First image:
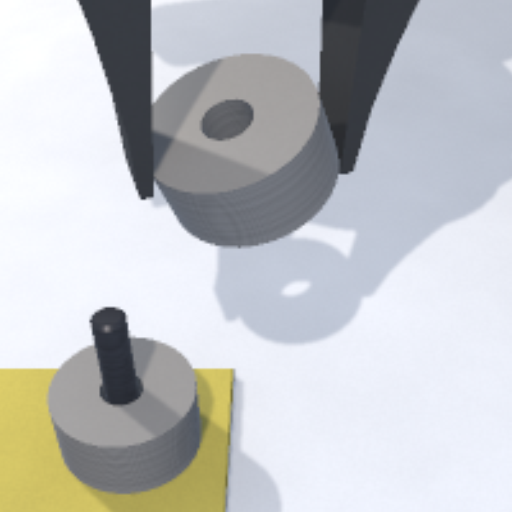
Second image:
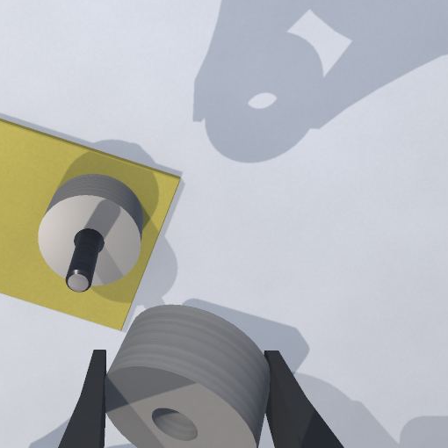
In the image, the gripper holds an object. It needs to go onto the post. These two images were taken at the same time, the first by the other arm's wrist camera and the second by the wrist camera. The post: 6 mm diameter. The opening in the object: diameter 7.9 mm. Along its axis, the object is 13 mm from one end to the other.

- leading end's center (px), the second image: (197, 357)
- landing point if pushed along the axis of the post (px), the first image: (257, 282)
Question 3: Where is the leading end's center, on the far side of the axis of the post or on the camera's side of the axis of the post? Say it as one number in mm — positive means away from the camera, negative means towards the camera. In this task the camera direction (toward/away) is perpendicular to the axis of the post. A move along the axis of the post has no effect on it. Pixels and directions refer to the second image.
-2
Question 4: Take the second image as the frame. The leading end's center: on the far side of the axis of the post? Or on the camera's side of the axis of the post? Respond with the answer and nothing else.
camera's side
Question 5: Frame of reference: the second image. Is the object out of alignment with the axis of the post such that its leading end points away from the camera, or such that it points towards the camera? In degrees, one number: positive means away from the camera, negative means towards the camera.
-12.9
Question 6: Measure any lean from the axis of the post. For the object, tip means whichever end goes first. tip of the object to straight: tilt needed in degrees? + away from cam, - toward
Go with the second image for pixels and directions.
+12.9°
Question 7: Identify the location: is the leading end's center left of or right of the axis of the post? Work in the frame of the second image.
right
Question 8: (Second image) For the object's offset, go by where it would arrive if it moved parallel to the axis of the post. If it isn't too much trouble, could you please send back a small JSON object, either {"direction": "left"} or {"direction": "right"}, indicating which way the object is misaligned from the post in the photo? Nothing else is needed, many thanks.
{"direction": "right"}
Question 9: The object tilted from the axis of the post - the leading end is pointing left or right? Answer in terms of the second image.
right
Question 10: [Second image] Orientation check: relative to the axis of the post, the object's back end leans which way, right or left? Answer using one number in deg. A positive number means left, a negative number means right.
17.5
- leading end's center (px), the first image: (253, 176)
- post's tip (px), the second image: (78, 282)
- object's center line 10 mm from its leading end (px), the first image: (234, 134)
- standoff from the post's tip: 21 mm
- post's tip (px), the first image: (107, 316)
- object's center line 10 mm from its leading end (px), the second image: (180, 406)
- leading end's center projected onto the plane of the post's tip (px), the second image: (192, 287)
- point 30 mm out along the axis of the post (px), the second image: (49, 388)
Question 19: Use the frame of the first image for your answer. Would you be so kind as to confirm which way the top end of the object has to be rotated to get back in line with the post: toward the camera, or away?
Away
